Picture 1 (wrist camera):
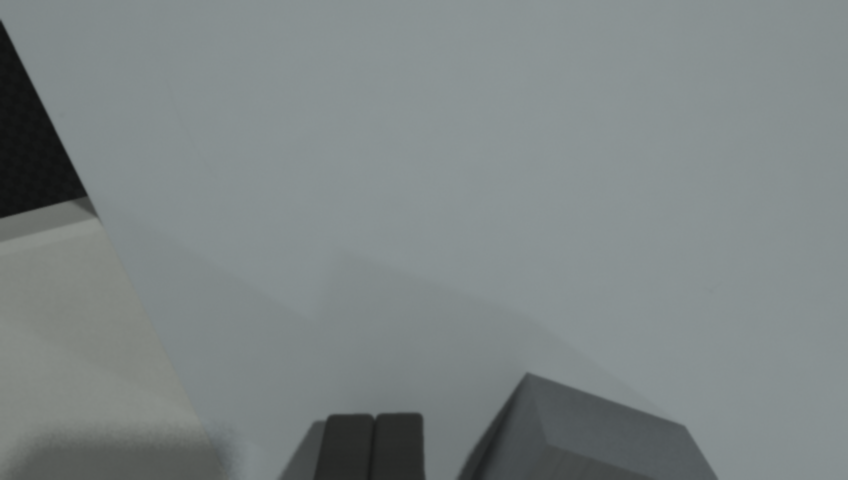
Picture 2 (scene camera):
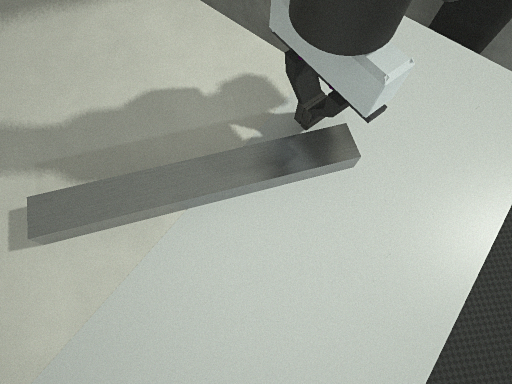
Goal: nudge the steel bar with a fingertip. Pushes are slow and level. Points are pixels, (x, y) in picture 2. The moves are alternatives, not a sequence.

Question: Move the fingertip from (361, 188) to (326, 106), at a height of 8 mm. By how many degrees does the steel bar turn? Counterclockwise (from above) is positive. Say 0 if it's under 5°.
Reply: 22

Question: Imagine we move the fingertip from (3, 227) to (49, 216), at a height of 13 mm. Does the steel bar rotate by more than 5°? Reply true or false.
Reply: false
